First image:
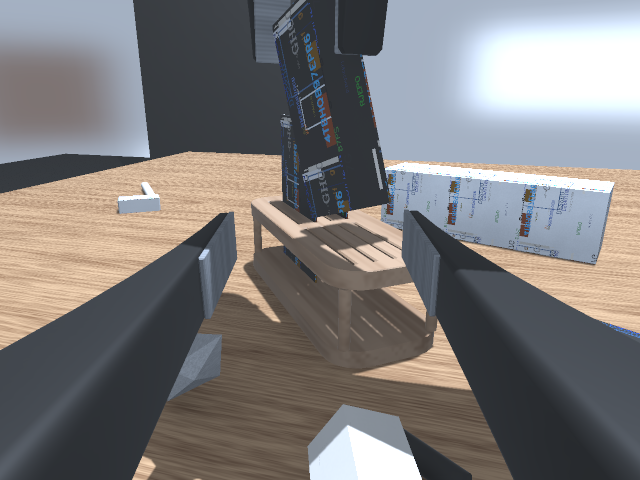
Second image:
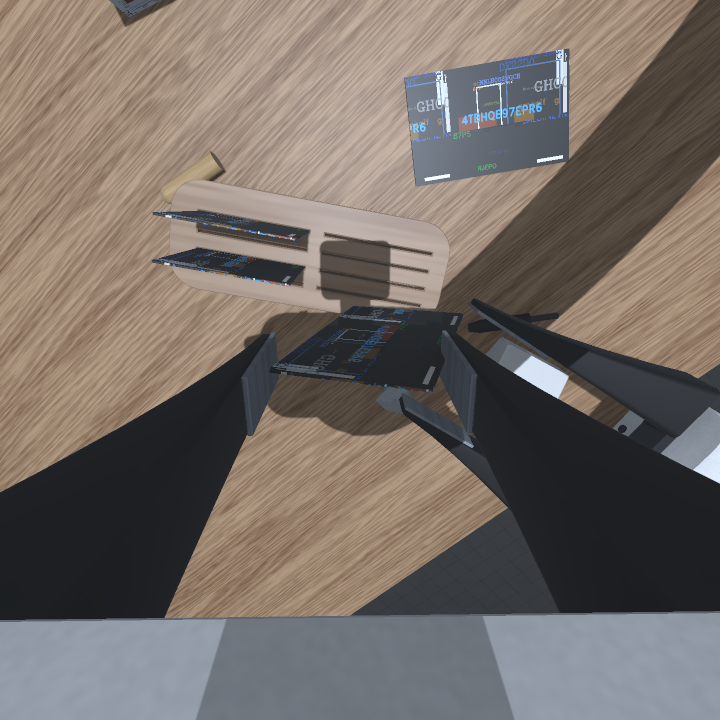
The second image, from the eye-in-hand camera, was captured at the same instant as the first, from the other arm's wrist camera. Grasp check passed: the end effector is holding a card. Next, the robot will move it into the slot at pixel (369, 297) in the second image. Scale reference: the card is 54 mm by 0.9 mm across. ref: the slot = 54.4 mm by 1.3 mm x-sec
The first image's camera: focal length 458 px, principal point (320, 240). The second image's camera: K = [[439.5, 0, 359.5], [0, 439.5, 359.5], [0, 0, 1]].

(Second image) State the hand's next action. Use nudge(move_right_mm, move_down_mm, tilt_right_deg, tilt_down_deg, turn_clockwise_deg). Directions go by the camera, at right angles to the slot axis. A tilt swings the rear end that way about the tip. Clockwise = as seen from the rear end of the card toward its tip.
nudge(-17.5, -2.7, 19, -2, 11)
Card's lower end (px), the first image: (346, 211)
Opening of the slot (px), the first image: (327, 243)
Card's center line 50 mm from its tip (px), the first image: (321, 86)
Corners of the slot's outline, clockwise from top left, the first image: (304, 228), (307, 228), (355, 262), (352, 263)
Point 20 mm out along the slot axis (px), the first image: (327, 199)
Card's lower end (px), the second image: (406, 310)
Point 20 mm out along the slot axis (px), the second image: (370, 305)
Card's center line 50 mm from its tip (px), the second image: (377, 343)
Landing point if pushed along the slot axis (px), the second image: (402, 302)
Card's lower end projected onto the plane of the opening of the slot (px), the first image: (345, 256)
